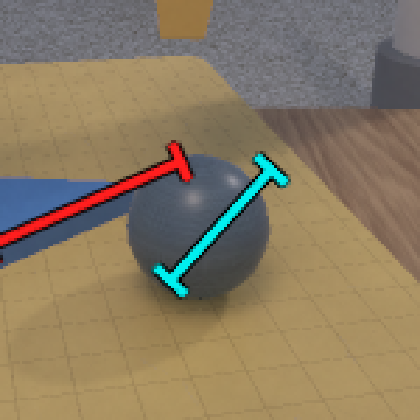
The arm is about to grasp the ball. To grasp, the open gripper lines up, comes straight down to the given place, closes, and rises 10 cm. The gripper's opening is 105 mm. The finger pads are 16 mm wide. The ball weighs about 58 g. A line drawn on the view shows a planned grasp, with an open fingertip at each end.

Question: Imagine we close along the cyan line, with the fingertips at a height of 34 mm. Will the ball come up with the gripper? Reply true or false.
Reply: true
